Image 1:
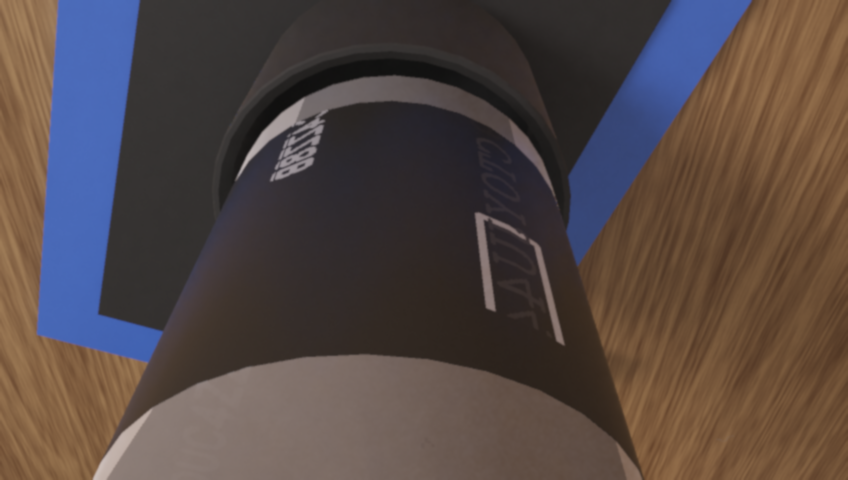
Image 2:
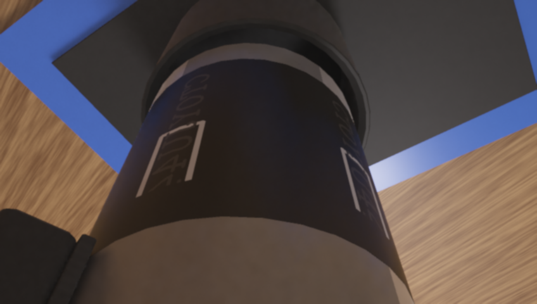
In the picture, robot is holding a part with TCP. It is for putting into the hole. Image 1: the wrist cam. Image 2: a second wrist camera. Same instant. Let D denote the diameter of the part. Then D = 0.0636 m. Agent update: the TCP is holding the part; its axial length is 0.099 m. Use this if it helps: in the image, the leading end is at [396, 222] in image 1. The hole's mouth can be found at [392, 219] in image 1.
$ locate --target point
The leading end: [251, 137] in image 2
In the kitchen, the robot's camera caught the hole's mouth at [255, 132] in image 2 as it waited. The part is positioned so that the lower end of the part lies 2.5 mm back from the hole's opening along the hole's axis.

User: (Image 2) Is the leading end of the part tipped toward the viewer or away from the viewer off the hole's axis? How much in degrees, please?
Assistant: 0°
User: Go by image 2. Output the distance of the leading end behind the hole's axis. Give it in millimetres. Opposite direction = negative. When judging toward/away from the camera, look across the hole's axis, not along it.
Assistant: 0
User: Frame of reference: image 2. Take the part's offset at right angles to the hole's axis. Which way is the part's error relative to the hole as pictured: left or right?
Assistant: Left
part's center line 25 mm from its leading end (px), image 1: [390, 302]
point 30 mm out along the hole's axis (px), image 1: [385, 316]
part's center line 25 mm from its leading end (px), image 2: [248, 187]
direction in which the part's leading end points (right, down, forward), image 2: [0.00, -0.57, 0.82]
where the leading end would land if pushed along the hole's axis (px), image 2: [251, 133]
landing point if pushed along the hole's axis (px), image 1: [396, 215]
